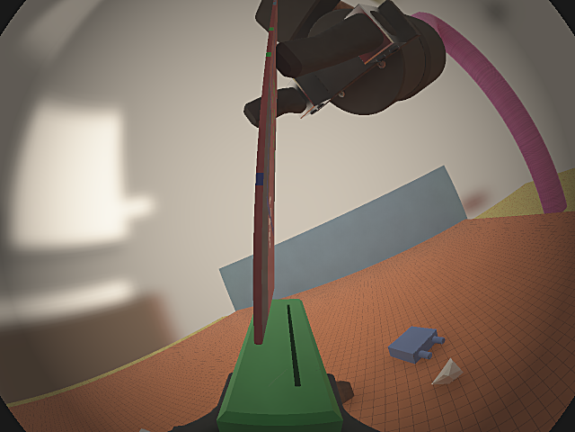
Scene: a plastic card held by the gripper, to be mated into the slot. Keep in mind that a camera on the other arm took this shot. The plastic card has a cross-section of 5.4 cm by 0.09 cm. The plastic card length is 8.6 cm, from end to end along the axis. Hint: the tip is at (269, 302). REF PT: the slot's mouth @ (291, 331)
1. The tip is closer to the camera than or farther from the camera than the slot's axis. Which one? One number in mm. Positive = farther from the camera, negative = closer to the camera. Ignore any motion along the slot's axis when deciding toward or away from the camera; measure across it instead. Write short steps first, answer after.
Tip at (269, 302), slot at (291, 331)
Gap along the axis ≈ 15.1 mm
Pushed straight in, it lands at (271, 356)
Its miss has a component of 24.7 px closer to the camera
Scale that way ≈ 1.65 px/mm
Offset = 24.7 / 1.65 = 15.0 mm
Answer: -15.0
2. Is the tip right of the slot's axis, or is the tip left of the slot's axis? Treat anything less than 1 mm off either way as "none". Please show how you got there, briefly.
Tip at (269, 302), slot at (291, 331)
Gap along the axis ≈ 15.1 mm
Pushed straight in, it lands at (271, 356)
Its miss has a component of 20.3 px left
Scale that way ≈ 3.57 px/mm
Offset = 20.3 / 3.57 = 5.7 mm
Answer: Left
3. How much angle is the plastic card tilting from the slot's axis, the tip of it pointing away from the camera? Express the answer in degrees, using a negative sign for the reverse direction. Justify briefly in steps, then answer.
If it were straight, the plastic card would be seen about 72° from end-on
It's seen about 80° from end-on
Its rear end leans 80 - 72 = 8° farther from the camera, so its tip points closer to the camera
Answer: -8
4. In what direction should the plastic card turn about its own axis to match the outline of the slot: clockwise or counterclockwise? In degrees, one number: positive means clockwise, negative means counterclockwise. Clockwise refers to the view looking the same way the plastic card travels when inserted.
0
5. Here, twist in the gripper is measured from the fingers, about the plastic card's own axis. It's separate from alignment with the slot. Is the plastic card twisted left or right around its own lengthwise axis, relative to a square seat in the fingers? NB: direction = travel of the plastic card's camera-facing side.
Left
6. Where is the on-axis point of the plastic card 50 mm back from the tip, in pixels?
(272, 116)
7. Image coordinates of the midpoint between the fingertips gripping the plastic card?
(262, 94)
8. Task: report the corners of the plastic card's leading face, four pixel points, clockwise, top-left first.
(271, 289), (274, 289), (263, 341), (255, 340)
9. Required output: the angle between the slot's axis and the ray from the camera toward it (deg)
64°
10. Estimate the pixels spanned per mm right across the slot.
3.2
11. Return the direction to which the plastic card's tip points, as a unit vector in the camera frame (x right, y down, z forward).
[0.00, 0.97, -0.23]
